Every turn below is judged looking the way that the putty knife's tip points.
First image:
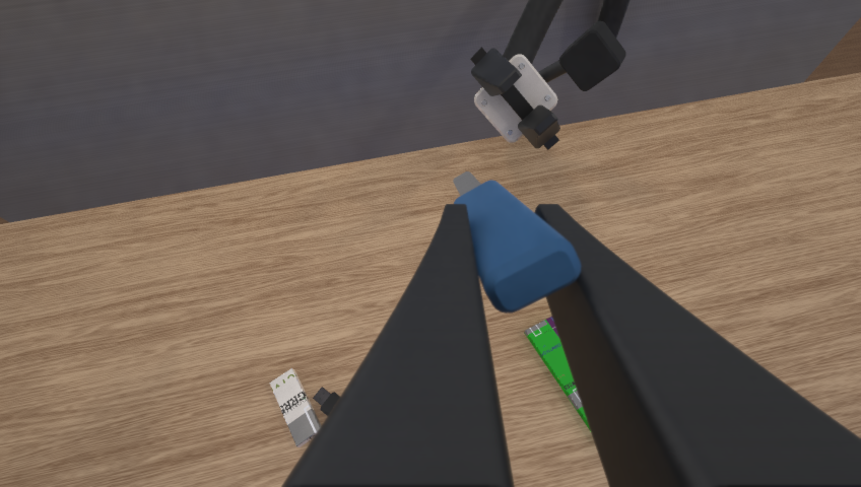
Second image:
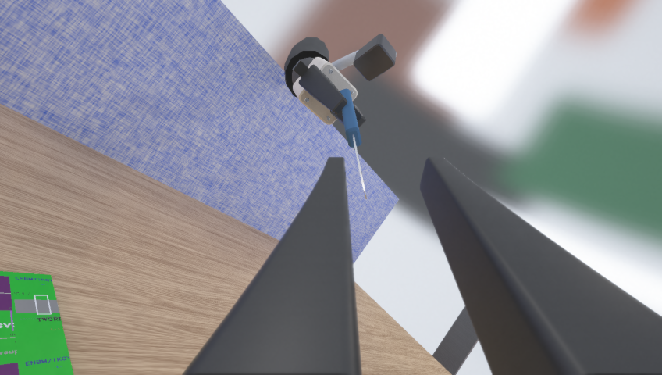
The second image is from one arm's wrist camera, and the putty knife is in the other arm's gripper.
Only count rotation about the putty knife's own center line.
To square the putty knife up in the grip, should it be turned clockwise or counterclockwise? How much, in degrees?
Clockwise, 30°
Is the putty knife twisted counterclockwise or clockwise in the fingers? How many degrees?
Counterclockwise, 30°
